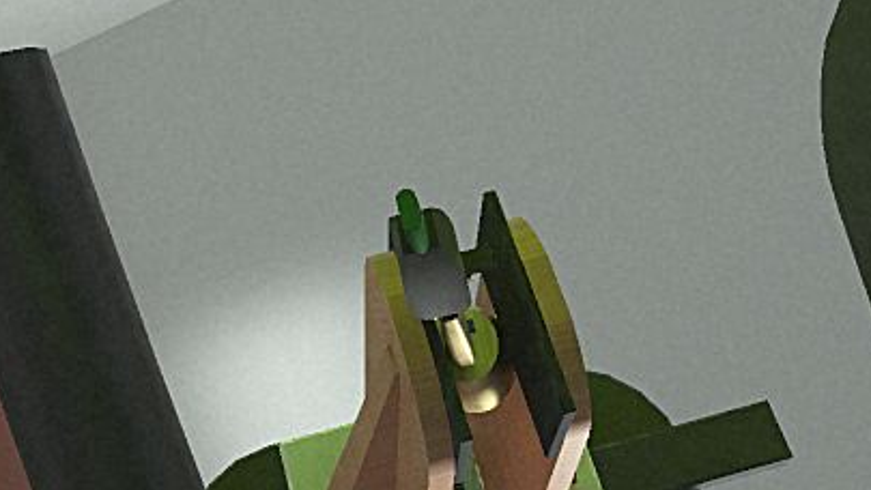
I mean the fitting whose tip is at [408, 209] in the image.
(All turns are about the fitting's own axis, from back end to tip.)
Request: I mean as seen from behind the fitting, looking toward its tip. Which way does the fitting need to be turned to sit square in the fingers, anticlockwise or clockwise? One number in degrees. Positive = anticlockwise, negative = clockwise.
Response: -5
